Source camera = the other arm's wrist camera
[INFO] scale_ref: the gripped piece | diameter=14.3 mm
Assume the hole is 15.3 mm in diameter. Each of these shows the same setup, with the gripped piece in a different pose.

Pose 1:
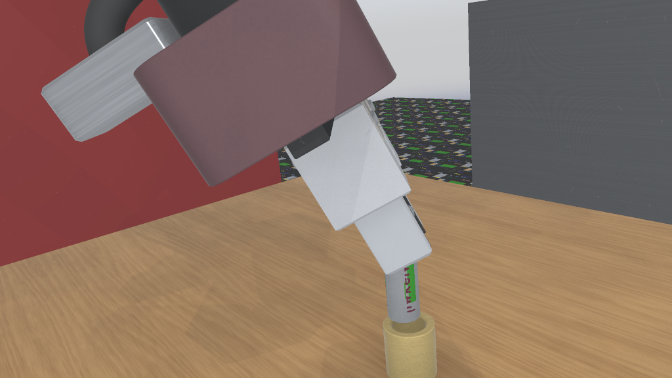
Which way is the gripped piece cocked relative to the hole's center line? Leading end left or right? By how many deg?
0°
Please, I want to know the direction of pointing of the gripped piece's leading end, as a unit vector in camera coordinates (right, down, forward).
[0.10, 0.95, 0.29]

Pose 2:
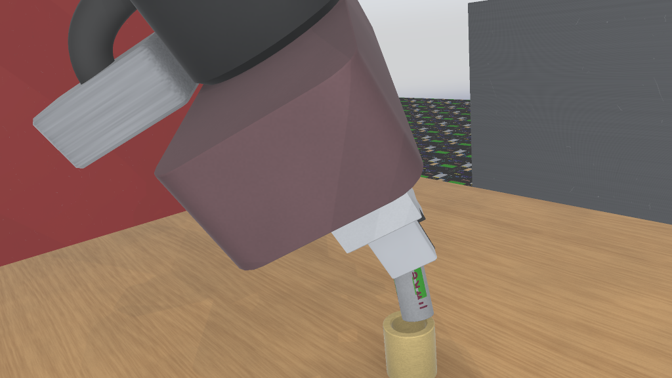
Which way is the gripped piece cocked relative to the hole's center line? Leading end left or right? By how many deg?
Right, 8°
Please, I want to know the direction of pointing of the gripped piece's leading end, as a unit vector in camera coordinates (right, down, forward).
[0.21, 0.98, 0.04]

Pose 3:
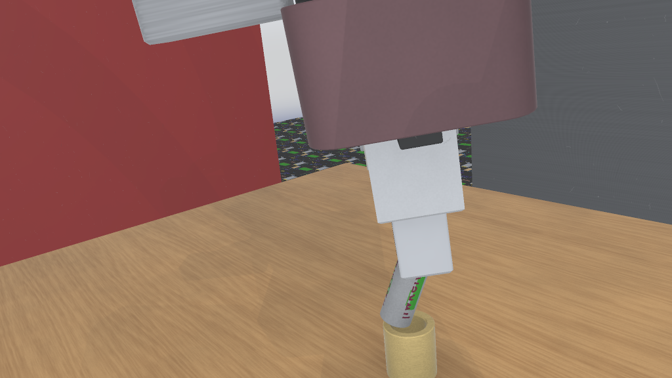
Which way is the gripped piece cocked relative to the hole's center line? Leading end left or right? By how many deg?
Left, 20°
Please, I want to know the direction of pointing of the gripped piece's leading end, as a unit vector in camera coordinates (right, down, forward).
[-0.25, 0.91, 0.32]

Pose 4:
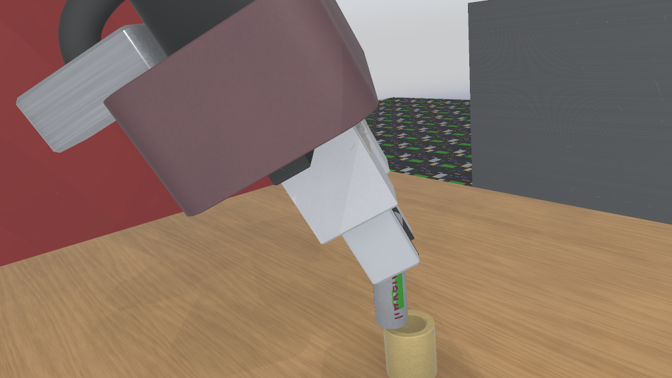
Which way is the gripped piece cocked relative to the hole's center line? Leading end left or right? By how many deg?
0°
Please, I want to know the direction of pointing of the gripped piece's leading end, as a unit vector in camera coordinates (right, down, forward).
[0.10, 0.94, 0.34]

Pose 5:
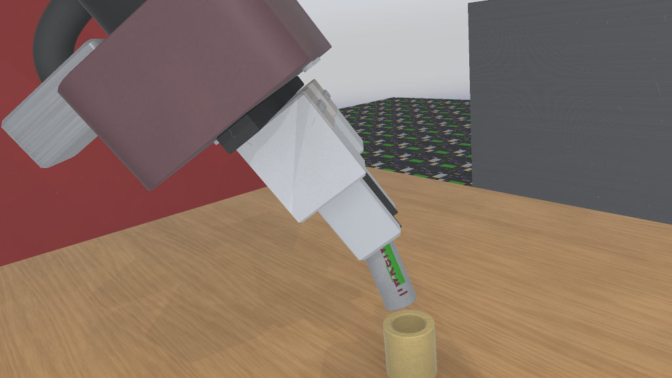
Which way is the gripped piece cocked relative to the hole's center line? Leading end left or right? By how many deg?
Right, 19°
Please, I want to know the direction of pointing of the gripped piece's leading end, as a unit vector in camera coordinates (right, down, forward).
[0.39, 0.92, 0.05]
